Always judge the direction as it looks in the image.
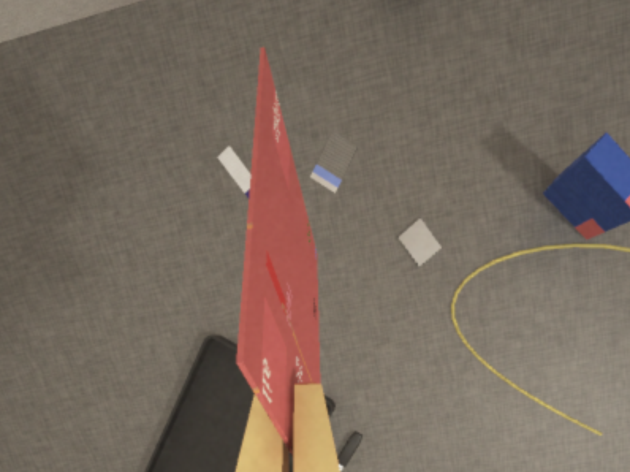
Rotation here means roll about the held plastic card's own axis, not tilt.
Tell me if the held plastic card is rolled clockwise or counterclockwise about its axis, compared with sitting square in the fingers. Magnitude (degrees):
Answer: counterclockwise, 8 degrees
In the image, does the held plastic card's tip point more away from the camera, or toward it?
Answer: away
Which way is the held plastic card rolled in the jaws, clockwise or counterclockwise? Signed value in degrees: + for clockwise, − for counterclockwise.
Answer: -8
